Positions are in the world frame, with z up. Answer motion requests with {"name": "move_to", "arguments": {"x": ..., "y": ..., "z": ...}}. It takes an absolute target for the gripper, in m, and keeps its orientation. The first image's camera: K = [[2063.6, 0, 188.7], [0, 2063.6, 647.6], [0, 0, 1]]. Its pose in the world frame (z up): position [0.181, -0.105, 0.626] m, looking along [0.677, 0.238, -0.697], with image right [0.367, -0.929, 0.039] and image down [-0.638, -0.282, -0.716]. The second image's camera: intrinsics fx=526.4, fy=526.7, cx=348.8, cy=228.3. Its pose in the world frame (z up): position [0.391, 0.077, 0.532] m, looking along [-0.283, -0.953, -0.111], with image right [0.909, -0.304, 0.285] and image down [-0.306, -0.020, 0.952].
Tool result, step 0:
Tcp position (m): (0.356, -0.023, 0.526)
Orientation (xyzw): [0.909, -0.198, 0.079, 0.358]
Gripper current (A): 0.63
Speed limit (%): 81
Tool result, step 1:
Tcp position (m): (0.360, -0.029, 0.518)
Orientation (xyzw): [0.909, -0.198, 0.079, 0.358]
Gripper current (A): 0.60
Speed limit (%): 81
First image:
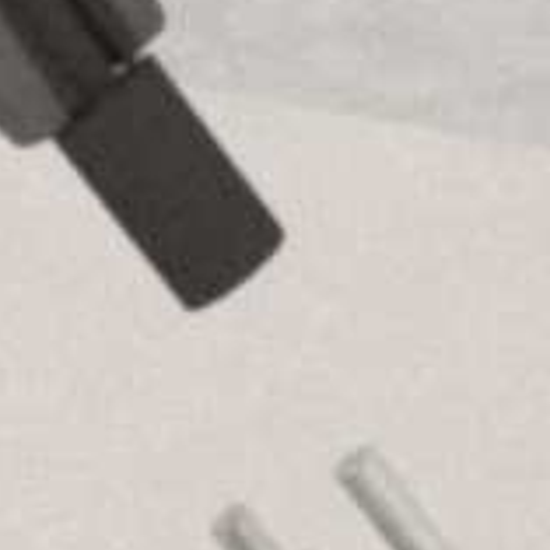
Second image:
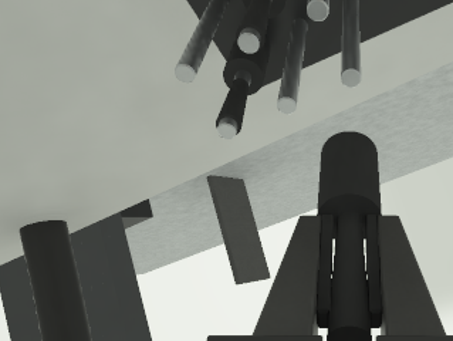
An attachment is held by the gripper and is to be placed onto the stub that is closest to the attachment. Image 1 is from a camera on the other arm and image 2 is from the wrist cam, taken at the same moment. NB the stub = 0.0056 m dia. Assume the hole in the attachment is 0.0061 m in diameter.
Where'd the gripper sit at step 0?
(0.356, -0.023, 0.526)
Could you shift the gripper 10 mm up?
{"name": "move_to", "arguments": {"x": 0.360, "y": -0.029, "z": 0.528}}
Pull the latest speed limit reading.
81%
